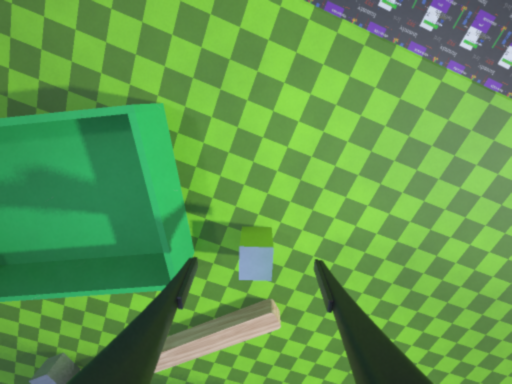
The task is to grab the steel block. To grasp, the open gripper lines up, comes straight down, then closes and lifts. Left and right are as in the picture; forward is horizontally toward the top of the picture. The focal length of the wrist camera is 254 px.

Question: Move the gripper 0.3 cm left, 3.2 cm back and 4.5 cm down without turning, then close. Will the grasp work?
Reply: Yes.

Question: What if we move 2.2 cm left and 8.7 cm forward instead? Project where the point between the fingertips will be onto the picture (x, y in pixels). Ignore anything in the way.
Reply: (208, 107)

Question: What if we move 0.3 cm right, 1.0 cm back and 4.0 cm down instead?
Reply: (260, 241)

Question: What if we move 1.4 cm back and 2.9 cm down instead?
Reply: (256, 254)

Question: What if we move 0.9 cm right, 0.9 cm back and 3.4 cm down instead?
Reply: (269, 244)
